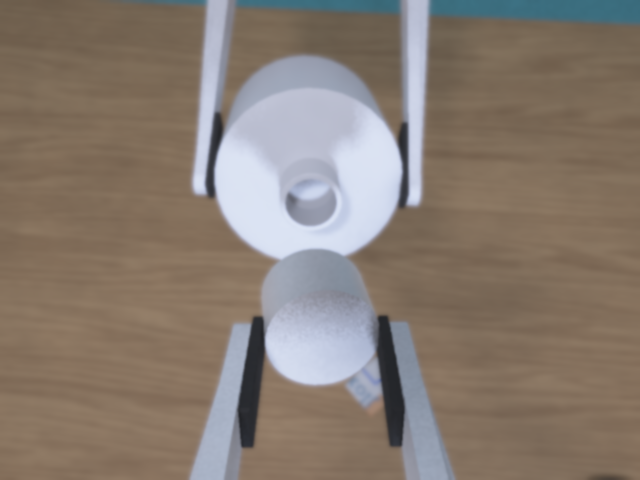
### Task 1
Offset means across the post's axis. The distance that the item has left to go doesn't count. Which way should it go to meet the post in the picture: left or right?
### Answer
Right

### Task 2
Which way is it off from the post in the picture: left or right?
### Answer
Left

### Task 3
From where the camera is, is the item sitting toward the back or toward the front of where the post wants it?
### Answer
back

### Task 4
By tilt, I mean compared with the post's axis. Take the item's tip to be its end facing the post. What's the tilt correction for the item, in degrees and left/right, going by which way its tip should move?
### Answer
4.8° right

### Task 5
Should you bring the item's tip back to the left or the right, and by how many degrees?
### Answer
The right, 4.8°

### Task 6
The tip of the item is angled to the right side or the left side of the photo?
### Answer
It is angled to the left side.
